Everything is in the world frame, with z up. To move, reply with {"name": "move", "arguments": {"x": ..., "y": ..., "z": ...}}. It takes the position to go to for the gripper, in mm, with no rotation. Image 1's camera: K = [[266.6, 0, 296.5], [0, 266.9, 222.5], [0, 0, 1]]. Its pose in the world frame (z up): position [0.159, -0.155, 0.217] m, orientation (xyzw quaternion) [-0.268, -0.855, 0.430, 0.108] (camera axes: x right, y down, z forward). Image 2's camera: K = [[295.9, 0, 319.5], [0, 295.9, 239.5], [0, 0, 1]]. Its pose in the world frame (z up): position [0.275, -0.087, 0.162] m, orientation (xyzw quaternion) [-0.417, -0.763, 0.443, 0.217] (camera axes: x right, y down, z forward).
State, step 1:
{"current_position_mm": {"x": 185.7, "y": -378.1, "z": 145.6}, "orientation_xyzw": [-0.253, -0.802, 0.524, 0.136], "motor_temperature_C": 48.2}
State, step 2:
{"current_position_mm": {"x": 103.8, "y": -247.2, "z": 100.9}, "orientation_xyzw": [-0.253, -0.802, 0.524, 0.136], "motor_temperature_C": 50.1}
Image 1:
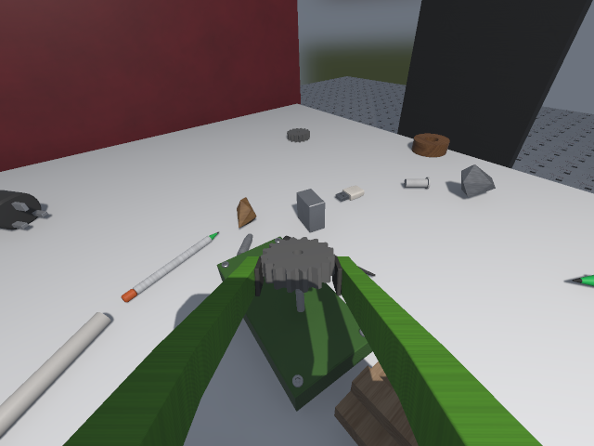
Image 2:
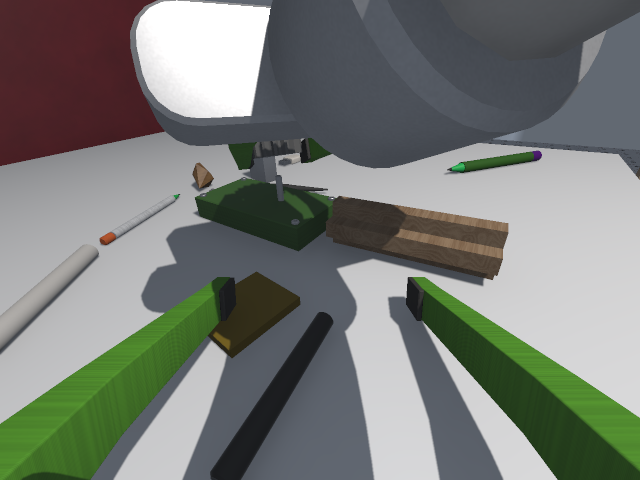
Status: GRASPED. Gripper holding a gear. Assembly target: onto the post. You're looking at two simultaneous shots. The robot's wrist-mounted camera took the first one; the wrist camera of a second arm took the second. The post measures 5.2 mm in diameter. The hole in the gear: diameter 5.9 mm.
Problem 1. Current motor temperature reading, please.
50.1 C
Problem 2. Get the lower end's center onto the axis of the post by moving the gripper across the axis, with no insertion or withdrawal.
{"name": "move", "arguments": {"x": 103.6, "y": -247.4, "z": 100.9}}
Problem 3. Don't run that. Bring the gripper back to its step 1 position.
{"name": "move", "arguments": {"x": 185.7, "y": -378.1, "z": 145.6}}
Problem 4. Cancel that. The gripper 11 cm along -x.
{"name": "move", "arguments": {"x": -6.2, "y": -247.2, "z": 100.9}}
